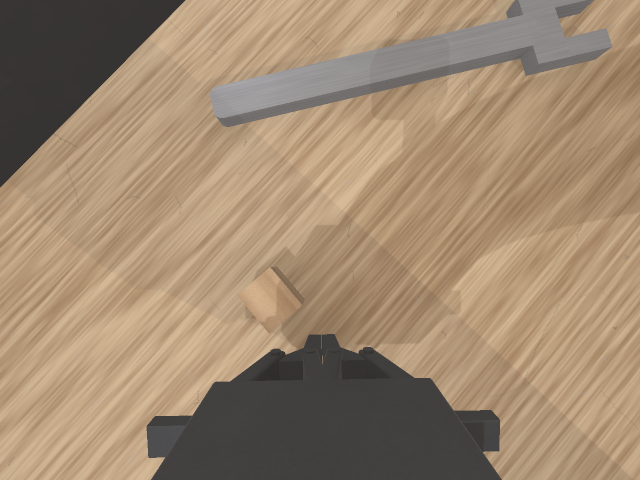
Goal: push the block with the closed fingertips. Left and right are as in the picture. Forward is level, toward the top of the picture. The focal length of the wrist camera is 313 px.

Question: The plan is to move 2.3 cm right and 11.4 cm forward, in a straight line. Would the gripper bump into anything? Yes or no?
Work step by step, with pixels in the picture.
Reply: Path of the gripper's tip: (321, 351) to (363, 140)
Height above the table: 1.3 cm to 1.3 cm
Nothing is in the way.
Answer: No
